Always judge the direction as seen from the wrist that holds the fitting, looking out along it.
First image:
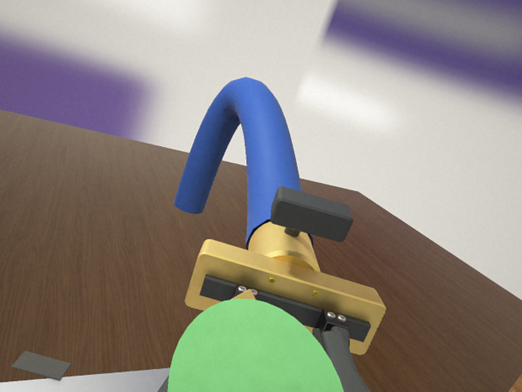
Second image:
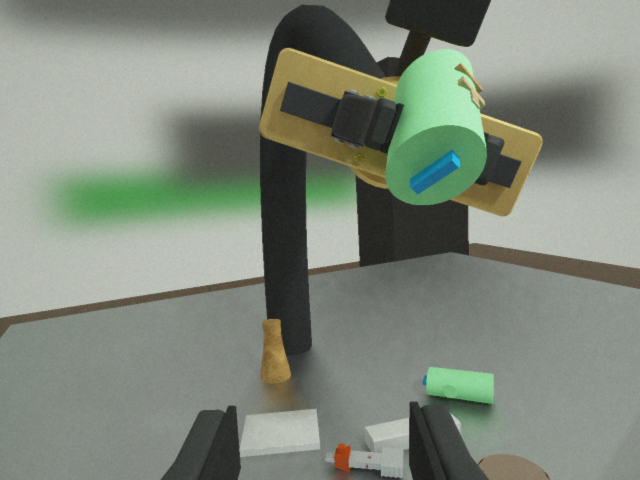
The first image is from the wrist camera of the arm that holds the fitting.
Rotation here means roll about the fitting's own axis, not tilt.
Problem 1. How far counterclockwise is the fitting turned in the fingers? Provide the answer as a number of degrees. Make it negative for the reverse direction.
27.7
